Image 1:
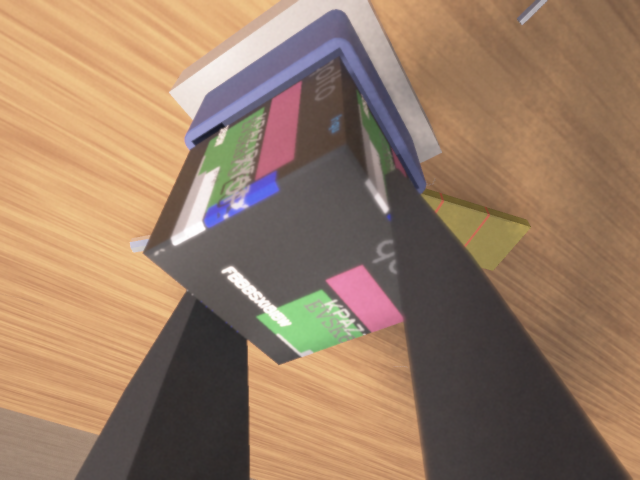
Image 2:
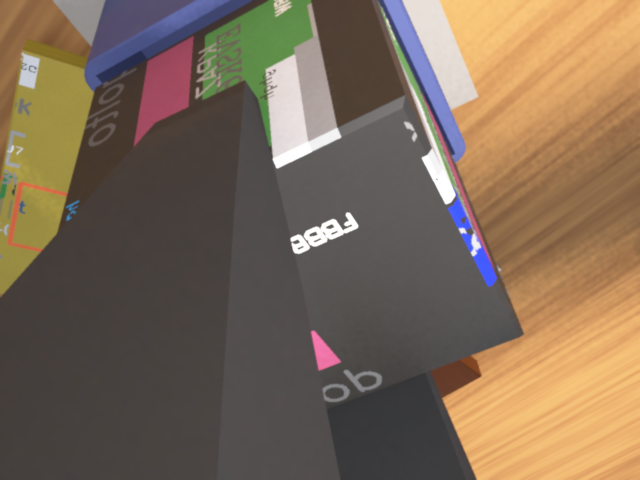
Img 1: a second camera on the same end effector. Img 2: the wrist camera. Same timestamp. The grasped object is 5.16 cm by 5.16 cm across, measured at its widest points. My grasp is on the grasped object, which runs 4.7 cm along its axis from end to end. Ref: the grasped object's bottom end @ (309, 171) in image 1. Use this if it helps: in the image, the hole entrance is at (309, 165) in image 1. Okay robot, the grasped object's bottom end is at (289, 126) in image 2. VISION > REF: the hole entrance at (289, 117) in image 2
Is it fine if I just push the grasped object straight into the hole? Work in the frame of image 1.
Yes. It's lined up and straight, so push it straight in.
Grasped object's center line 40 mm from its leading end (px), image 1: (305, 261)
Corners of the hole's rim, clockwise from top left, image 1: (191, 141), (339, 46), (419, 188), (288, 249)
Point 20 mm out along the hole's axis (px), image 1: (308, 203)
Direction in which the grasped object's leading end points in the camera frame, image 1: [0.01, -0.66, 0.75]
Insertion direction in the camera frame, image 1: [0.01, -0.66, 0.75]
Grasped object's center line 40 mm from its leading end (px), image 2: (306, 273)
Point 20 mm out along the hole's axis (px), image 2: (296, 180)
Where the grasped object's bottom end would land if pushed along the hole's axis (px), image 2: (288, 117)
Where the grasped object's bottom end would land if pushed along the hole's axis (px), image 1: (309, 166)
